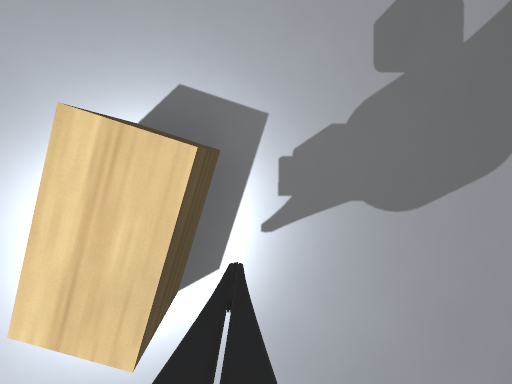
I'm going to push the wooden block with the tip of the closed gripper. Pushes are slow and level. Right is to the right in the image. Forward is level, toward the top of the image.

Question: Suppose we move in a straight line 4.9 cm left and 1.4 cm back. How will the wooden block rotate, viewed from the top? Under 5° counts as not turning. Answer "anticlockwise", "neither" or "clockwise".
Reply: clockwise
